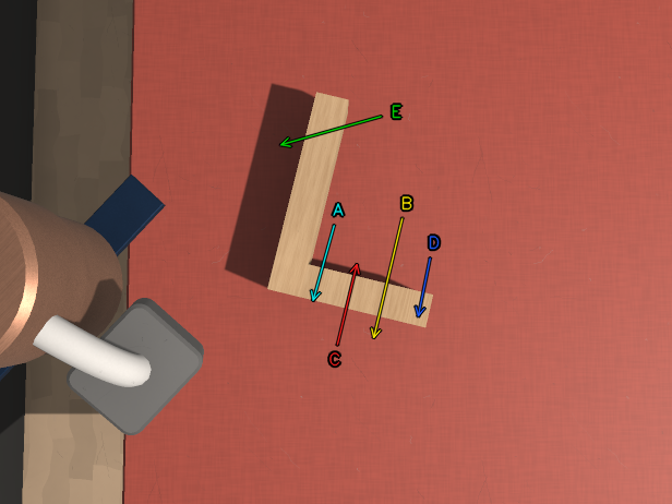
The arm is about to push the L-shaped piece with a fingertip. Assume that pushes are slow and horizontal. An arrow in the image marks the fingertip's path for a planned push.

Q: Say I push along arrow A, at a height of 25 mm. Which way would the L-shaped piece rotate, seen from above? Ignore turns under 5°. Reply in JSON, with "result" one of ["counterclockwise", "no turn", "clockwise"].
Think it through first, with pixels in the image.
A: The push goes from (334, 225) to (313, 300).
In the image, it goes mostly down.
The center of mass is at (330, 235).
The push's line passes through the center of mass.
Pushing down, through the center of mass, slides it with almost no turn.
Answer: {"result": "no turn"}
